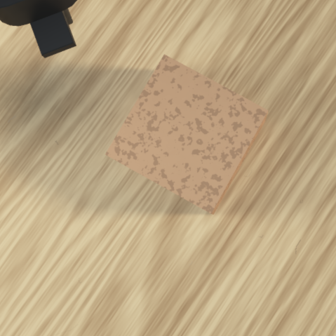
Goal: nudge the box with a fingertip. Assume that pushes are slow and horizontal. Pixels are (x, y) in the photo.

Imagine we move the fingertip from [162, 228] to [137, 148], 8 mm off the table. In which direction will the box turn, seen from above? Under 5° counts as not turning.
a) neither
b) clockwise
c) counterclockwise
b
